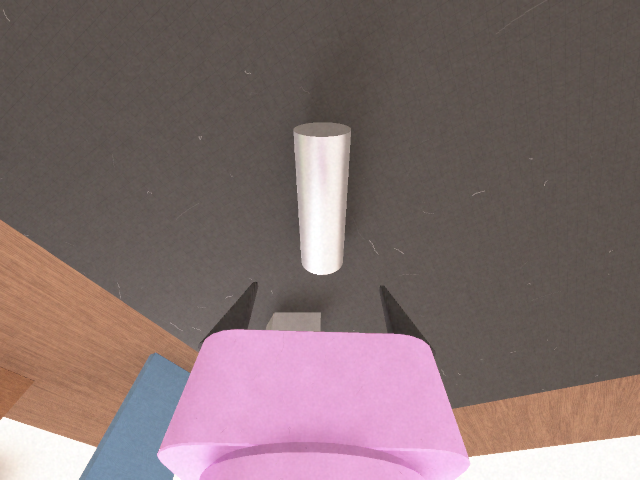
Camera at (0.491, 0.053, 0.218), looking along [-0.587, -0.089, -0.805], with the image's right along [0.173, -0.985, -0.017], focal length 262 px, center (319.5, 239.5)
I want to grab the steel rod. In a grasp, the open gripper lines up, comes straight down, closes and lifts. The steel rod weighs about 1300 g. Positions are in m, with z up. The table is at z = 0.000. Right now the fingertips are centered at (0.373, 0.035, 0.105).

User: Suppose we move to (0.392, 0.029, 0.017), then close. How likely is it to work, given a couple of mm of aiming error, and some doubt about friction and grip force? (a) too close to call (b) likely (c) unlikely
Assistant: a
